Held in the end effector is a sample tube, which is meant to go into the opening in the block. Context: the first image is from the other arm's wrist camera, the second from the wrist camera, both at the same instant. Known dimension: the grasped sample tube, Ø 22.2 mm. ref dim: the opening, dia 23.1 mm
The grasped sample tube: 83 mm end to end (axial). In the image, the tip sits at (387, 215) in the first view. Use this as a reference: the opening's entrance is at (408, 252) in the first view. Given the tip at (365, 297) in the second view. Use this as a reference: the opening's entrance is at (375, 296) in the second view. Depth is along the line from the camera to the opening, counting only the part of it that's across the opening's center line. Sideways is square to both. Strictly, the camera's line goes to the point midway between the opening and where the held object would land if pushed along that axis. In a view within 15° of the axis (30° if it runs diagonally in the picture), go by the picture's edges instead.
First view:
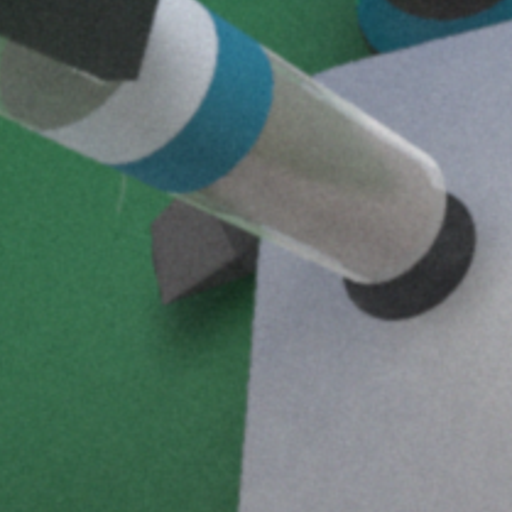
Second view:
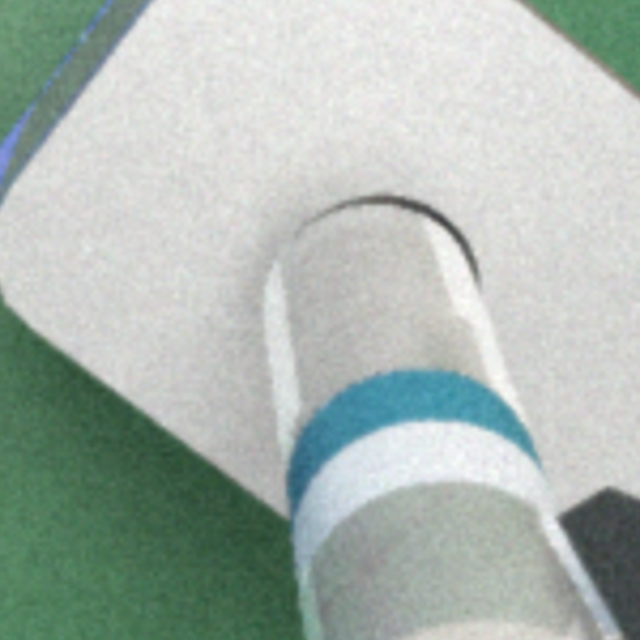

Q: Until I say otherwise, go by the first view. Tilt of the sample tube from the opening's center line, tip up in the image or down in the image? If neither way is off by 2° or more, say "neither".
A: up

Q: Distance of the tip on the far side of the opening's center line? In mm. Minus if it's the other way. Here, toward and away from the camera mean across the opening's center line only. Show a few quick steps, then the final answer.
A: The first view: tip at (387, 215), opening at (408, 252)
The second view: tip at (365, 297), opening at (375, 296)
Let g be the gap along the axis, d the offset away from the first view's camera, and s the offset downward in the first view
s ≈ -1.9 mm
In the first view it looks 6.3 mm out along the axis: 0.61 g + 0.79 d + 0.01 s = 6.3
In the second view it looks -1.0 mm across the axis (right is positive): -0.92 d - 0.4 s = -1.0
Solving: g = 7.9 mm, d = 1.9 mm
=> 1.9
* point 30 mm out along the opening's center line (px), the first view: (312, 161)
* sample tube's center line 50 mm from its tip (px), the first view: (152, 83)
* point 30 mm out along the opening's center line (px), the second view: (407, 370)
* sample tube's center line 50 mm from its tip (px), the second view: (421, 525)
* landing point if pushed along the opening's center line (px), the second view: (358, 280)
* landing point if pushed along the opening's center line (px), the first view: (410, 237)

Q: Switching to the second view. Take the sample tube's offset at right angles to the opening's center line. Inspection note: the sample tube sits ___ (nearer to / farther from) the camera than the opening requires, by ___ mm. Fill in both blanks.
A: Nearer to, 2.5 mm

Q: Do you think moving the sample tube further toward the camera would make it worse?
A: Yes

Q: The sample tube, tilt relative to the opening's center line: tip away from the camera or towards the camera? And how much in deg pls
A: towards, 9°

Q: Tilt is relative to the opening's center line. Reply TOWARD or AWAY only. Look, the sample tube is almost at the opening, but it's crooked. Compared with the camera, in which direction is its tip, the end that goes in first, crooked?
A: TOWARD
